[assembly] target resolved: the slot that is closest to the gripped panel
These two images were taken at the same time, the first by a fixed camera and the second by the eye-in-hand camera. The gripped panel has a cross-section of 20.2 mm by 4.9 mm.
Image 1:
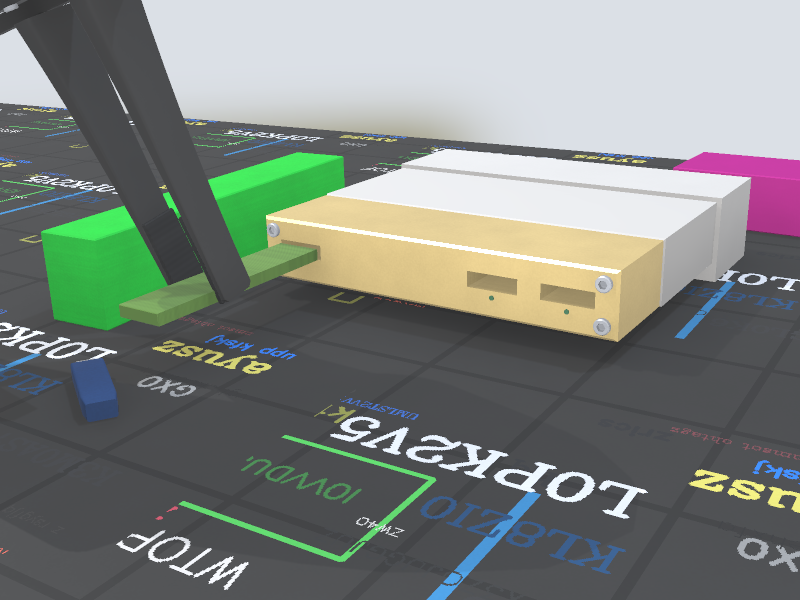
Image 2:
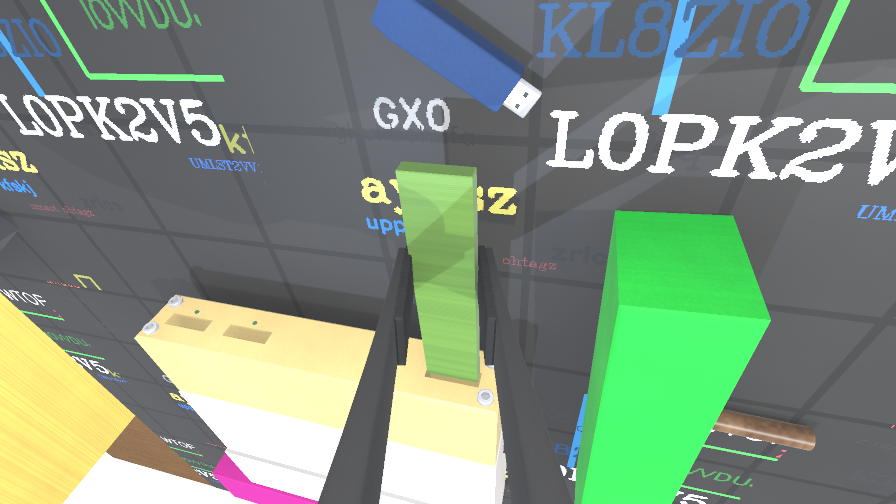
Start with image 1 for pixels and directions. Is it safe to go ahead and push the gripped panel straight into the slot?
Yes. It's lined up and straight, so slide it straight in.

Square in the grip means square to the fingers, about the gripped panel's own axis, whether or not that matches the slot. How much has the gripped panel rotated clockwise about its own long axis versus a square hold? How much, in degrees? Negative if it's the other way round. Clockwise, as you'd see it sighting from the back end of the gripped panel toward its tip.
15
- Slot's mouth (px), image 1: [300, 249]
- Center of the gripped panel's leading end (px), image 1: [299, 251]
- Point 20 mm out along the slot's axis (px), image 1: [270, 261]
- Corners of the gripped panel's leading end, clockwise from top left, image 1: [281, 242], [317, 249], [317, 259], [281, 253]
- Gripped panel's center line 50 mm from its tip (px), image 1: [219, 283]
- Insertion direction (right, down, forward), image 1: [0.55, -0.29, 0.78]
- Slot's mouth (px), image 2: [453, 374]
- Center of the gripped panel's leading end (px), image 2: [453, 372]
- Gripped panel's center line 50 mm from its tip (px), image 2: [445, 284]
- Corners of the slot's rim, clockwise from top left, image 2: [429, 362], [481, 373], [478, 387], [424, 376]
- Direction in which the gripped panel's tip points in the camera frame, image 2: [0.06, 0.75, 0.66]
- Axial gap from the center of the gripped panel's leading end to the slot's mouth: 0.9 mm
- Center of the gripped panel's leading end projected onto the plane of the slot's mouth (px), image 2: [453, 373]
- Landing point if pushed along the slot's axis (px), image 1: [300, 250]

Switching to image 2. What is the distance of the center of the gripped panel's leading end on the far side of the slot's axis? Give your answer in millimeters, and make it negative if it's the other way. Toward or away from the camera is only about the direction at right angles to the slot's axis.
0.4
